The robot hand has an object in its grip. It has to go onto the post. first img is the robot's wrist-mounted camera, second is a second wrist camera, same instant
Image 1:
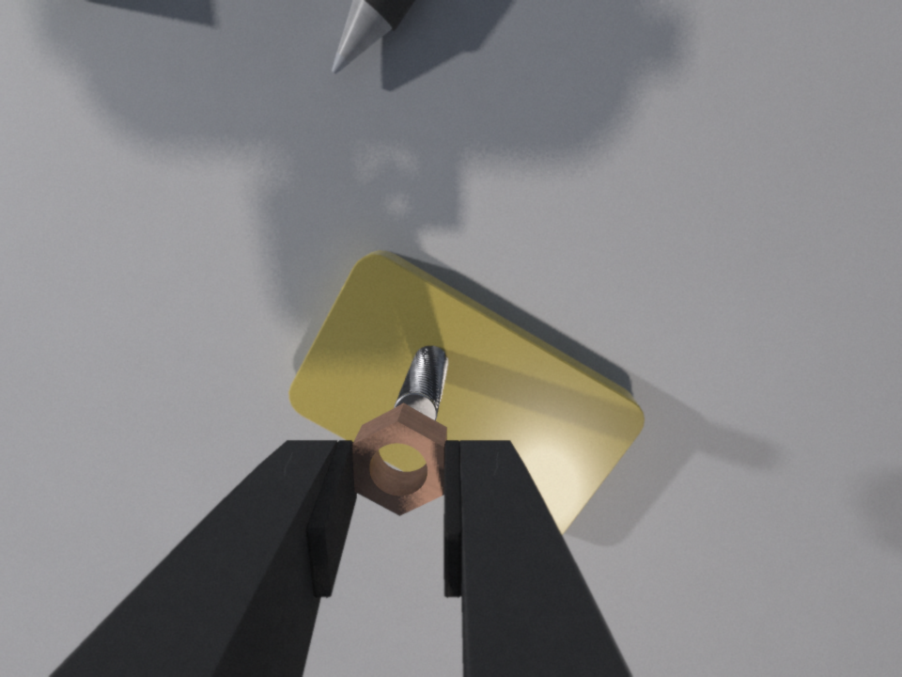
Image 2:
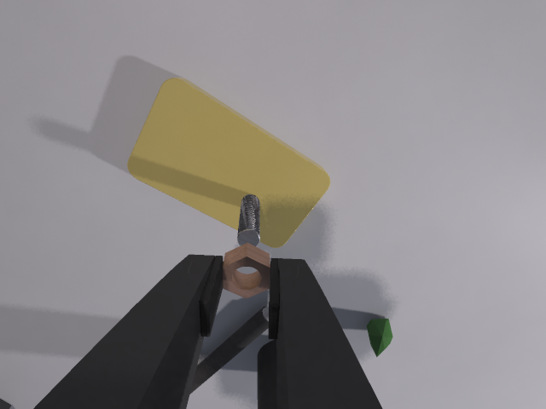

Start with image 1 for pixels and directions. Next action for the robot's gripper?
It's lined up and straight, so push it straight on.
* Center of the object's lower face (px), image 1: [405, 447]
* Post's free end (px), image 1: [415, 413]
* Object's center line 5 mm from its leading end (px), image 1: [400, 463]
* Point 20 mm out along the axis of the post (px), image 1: [397, 471]
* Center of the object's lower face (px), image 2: [247, 262]
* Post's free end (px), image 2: [248, 239]
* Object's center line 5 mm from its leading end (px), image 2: [246, 274]
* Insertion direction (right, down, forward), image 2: [-0.05, -0.44, 0.90]
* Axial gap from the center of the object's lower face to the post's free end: 13 mm
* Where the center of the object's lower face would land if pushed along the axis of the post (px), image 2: [248, 239]
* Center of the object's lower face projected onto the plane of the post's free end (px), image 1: [415, 414]
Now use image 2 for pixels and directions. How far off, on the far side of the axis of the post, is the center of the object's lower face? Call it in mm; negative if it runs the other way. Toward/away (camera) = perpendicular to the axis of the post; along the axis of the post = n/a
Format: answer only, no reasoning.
0
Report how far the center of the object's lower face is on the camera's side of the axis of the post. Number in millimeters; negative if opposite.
0
